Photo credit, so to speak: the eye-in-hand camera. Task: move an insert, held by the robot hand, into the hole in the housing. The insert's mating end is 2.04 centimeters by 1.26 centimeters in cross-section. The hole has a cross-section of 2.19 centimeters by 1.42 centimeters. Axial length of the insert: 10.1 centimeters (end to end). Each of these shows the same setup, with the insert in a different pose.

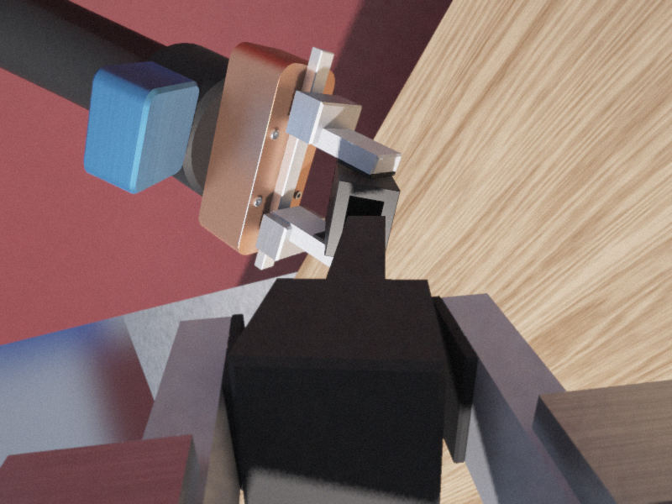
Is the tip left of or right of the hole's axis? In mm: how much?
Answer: 1 mm right
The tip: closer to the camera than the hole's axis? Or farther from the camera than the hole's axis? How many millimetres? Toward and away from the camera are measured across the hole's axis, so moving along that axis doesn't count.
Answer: 2 mm closer
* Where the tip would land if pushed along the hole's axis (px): (361, 218)

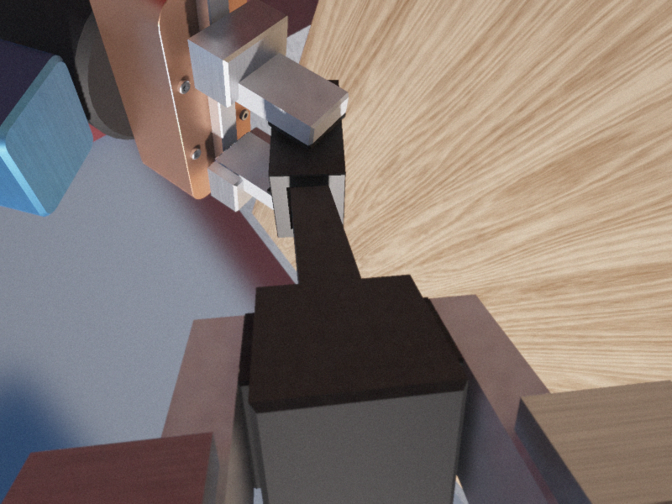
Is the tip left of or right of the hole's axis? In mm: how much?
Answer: 1 mm right
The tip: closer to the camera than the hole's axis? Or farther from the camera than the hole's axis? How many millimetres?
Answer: 3 mm closer
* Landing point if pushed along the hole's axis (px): (310, 202)

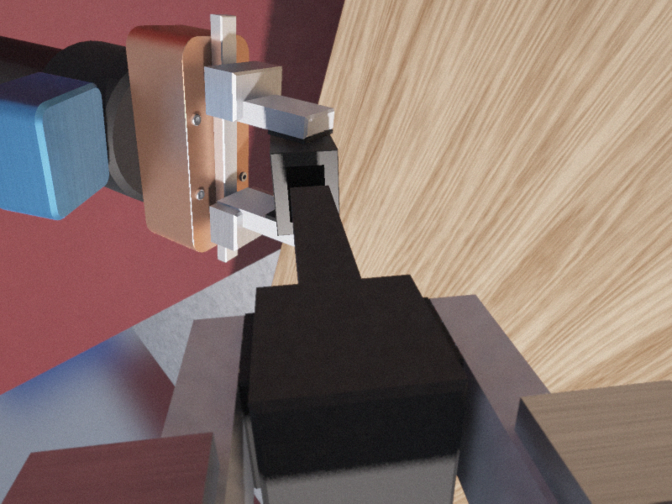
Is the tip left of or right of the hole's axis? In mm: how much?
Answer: 0 mm
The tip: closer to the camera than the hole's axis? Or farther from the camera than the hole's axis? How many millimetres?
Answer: 0 mm
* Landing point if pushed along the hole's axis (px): (306, 194)

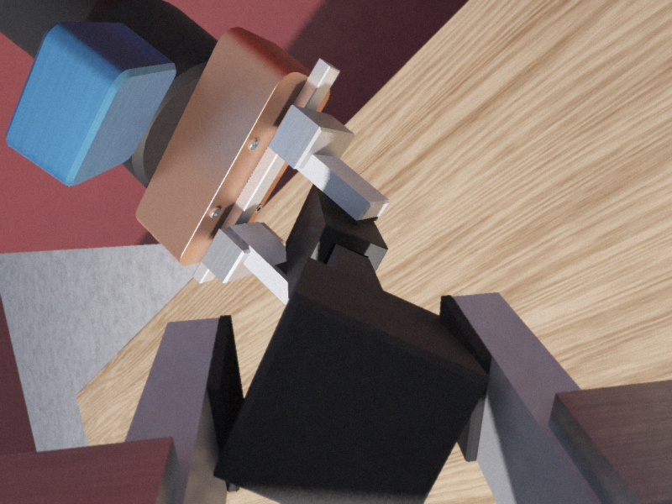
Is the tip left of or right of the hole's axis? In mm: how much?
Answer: 1 mm right
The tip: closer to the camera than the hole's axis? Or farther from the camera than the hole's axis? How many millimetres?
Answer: 2 mm closer
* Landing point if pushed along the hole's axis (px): (338, 270)

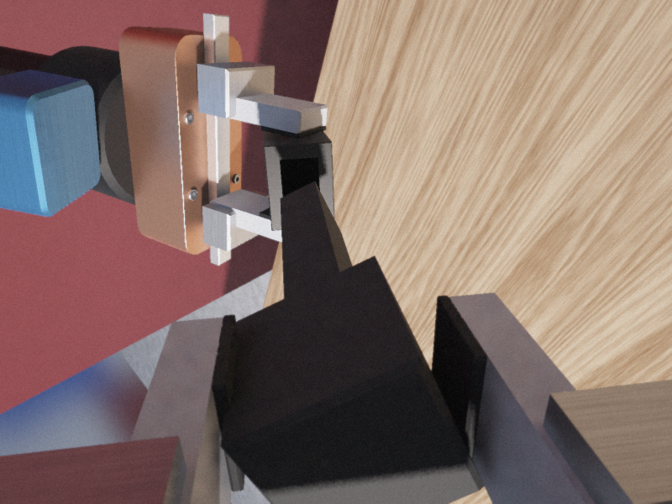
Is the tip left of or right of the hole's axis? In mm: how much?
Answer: 1 mm right
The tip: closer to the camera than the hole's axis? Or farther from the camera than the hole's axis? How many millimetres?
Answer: 4 mm farther
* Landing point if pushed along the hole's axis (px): (306, 197)
